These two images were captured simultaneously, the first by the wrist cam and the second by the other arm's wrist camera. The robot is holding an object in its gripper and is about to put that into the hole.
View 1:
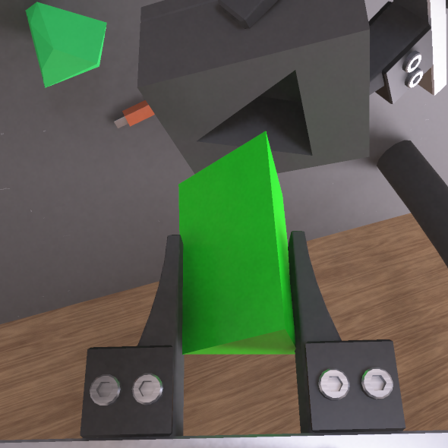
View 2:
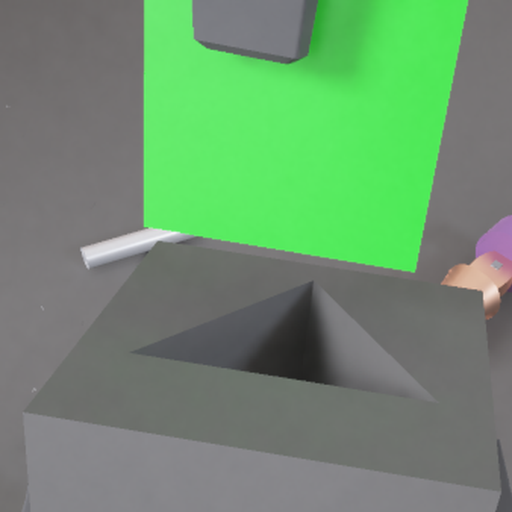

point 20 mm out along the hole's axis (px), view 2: [317, 146]
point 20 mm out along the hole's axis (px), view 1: [272, 199]
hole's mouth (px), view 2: [294, 340]
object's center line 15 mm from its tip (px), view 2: [307, 71]
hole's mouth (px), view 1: [267, 126]
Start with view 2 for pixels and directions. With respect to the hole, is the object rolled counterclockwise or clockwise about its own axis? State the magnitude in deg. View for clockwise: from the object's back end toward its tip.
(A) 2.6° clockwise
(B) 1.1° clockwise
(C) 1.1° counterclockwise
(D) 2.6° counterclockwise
A
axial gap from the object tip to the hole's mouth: 10.0 mm
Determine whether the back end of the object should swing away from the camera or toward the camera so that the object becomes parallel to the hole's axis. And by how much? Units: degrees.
away, 1.2°
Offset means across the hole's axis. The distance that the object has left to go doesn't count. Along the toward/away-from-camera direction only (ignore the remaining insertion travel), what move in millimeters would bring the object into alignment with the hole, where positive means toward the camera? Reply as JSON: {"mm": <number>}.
{"mm": 7.6}
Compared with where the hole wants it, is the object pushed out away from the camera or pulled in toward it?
Pushed out
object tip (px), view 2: [291, 223]
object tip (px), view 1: [241, 172]
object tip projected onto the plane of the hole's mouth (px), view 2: [282, 310]
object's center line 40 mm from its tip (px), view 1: [253, 334]
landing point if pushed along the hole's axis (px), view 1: [240, 138]
